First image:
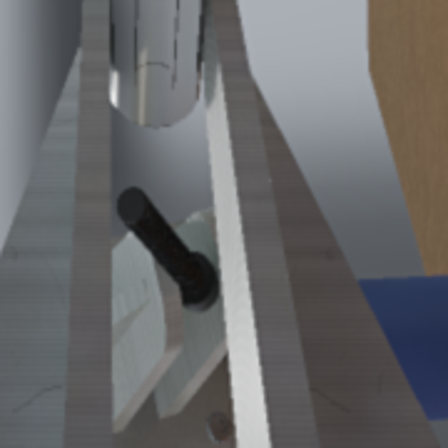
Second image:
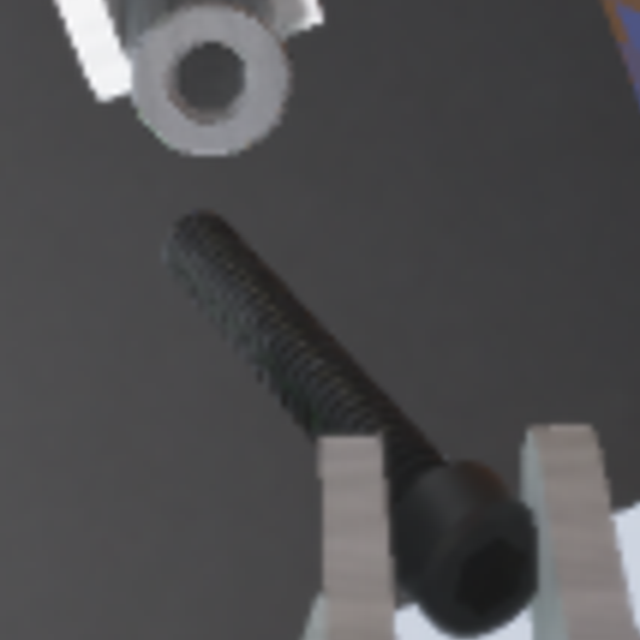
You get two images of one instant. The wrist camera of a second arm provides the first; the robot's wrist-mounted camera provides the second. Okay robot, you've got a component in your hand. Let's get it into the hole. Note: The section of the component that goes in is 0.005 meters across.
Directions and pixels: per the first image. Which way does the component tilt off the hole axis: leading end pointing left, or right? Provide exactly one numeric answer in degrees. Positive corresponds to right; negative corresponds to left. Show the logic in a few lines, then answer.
Leading end at (131, 204)
30 mm back along its center line: (185, 270)
If it were straight, that would be at (128, 314)
The difference has a component of 56.2 px right
At about 6.19 px/mm, that's 56.2 / 6.19 = 9.1 mm
Its tail end leans asin(9.1 / 30) = 18° that way, so its leading end points left
Answer: -18

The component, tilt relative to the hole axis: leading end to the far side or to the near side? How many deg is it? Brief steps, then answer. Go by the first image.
Leading end at (131, 204)
30 mm back along its center line: (185, 270)
If it were straight, that would be at (128, 314)
The difference has a component of 41.1 px to the far side
At about 6.73 px/mm, that's 41.1 / 6.73 = 6.1 mm
Its tail end leans asin(6.1 / 30) = 12° that way, so its leading end points to the near side
Answer: near side, 12°

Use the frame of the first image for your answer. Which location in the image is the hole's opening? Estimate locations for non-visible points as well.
(154, 85)

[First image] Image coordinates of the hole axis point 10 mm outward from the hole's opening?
(152, 132)

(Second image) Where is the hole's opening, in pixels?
(211, 80)

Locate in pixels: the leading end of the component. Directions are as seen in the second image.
(195, 244)

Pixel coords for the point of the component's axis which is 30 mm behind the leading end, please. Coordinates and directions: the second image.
(415, 492)

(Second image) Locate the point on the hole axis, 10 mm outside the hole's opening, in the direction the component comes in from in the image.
(218, 130)

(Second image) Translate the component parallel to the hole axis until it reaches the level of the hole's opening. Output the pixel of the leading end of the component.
(178, 92)

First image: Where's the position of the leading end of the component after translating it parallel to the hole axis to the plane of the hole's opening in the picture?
(134, 85)

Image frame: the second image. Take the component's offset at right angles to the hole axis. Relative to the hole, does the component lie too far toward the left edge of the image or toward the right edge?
It lies too far toward the left edge.

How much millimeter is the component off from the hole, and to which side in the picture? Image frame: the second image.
2.6 mm to the left
